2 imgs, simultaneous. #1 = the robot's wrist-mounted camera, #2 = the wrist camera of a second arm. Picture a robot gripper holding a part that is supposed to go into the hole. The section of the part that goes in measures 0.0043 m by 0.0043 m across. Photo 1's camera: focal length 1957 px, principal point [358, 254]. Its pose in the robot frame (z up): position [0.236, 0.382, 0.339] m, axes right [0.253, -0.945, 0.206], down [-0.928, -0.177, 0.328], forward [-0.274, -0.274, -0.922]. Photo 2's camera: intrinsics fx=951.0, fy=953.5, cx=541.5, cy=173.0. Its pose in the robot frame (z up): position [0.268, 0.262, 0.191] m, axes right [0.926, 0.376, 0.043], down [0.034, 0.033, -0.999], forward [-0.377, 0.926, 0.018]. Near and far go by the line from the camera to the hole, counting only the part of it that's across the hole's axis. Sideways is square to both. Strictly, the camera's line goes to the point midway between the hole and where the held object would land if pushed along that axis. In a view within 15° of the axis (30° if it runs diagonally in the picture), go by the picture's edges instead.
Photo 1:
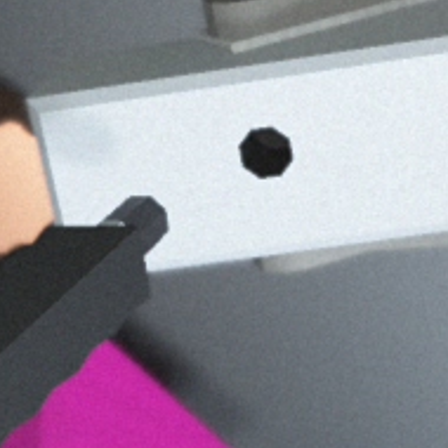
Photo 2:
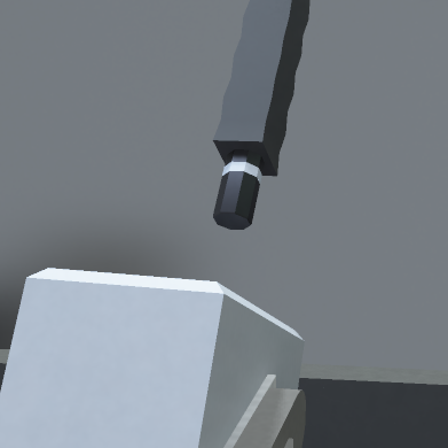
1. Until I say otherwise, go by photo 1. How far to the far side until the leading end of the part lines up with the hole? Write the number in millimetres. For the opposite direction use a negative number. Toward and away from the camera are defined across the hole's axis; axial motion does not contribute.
-5.8
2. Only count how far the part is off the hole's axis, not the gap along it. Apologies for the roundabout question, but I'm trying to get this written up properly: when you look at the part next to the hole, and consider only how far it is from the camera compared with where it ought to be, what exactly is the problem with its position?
It's too far from the camera
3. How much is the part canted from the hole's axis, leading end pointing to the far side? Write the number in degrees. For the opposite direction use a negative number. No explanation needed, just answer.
-10
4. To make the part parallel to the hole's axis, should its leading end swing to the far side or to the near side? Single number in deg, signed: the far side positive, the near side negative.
10
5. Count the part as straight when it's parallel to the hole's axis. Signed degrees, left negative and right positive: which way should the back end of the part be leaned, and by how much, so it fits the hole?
+12°
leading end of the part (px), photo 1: [145, 218]
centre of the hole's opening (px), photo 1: [266, 152]
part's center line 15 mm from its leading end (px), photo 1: [65, 292]
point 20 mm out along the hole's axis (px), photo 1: [238, 226]
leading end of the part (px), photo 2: [232, 221]
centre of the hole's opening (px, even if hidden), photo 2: [202, 304]
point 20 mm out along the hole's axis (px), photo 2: [232, 130]
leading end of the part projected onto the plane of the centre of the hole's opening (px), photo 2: [216, 315]
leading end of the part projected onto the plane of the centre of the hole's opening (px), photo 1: [166, 177]
